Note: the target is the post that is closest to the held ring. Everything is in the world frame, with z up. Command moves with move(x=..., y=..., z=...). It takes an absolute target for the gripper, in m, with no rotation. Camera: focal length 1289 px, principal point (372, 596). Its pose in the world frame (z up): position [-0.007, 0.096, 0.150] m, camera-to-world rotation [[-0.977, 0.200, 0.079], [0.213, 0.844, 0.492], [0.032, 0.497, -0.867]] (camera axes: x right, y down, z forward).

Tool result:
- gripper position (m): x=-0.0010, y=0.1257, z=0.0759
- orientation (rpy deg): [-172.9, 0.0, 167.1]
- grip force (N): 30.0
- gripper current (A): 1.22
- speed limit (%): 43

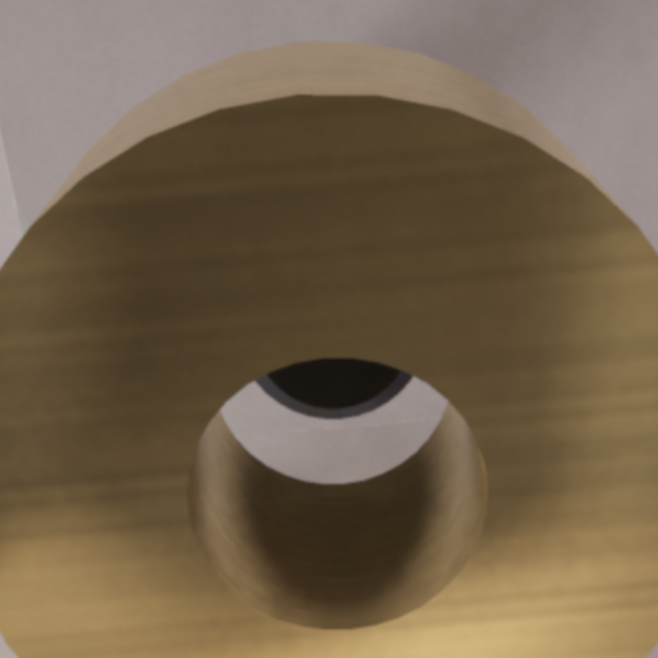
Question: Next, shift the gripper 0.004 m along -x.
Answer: move(x=-0.0050, y=0.1257, z=0.0759)
